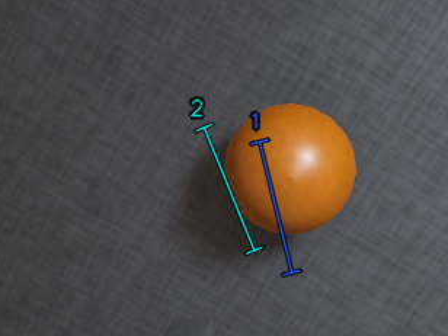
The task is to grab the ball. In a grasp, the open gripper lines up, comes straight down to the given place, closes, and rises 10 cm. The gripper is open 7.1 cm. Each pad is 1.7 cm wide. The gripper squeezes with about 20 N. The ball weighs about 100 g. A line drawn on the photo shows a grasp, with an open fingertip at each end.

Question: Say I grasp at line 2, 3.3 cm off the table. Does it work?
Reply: No
